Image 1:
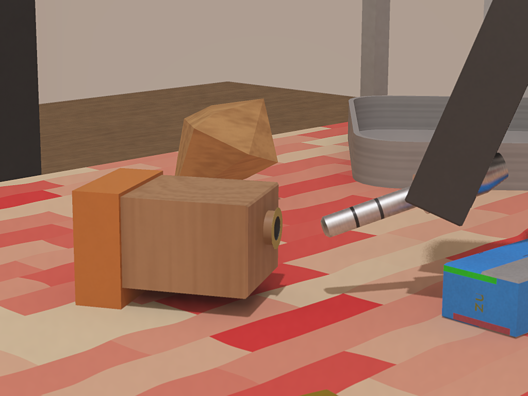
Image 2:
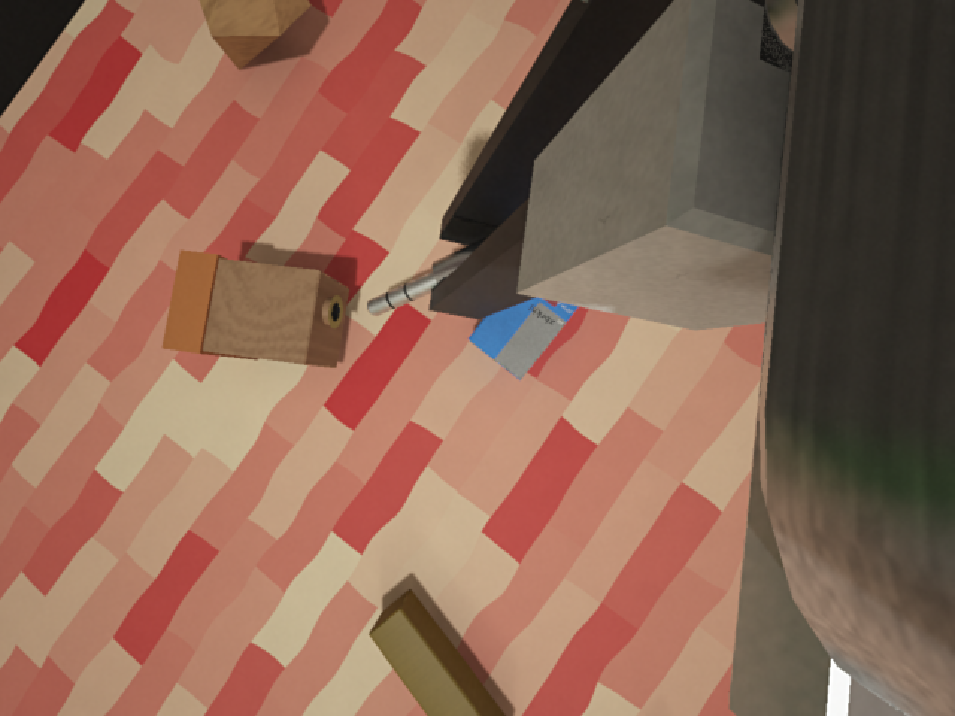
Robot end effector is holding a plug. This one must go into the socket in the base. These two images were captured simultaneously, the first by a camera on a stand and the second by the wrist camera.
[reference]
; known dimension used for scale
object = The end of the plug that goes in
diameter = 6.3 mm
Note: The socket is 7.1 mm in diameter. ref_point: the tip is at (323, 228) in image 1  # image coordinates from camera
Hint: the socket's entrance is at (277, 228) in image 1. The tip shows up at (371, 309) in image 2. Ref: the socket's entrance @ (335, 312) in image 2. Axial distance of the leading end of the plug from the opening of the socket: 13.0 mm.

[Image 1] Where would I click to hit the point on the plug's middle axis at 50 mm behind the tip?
(484, 171)
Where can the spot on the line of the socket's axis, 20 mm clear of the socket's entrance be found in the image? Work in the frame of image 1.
(345, 233)
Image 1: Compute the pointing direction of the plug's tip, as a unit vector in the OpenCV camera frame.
[-0.94, 0.33, -0.08]
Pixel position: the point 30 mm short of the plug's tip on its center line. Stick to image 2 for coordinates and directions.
(442, 277)
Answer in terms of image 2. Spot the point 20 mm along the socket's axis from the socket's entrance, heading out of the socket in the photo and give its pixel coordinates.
(389, 318)
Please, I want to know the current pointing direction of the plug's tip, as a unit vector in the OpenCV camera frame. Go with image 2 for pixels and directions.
[-0.88, 0.30, 0.36]
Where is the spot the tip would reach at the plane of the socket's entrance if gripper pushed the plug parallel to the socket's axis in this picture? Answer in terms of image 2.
(336, 304)
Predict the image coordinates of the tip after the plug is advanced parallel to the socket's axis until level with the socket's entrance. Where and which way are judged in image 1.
(279, 225)
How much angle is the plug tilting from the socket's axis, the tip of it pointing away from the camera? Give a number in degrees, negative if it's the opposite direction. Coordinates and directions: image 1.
-20
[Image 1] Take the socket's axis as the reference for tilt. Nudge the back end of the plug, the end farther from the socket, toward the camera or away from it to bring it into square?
Toward the camera
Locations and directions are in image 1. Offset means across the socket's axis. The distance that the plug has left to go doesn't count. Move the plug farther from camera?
No
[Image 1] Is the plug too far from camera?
Yes
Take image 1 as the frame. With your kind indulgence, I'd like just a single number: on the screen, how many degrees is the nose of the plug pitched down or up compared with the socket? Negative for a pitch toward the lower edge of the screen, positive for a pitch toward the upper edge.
-23°
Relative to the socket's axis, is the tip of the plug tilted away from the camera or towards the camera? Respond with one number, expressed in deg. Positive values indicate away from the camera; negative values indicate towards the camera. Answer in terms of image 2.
16
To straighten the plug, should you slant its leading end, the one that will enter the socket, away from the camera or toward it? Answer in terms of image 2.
toward
